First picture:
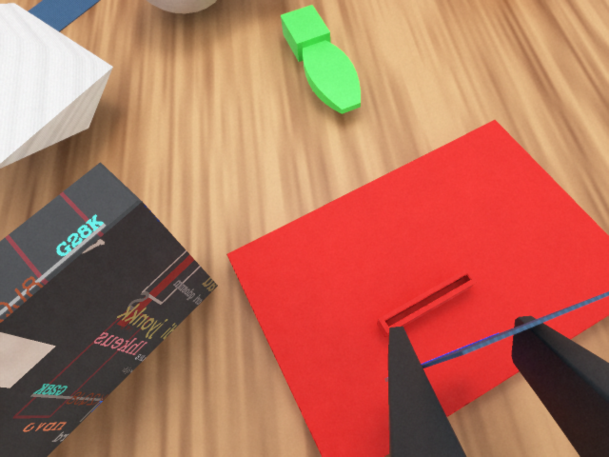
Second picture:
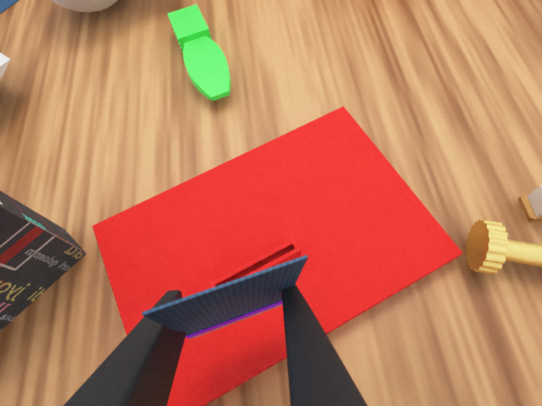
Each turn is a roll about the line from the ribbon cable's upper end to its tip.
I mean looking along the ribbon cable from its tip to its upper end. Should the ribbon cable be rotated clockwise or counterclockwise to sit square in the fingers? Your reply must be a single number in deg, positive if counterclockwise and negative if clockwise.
16
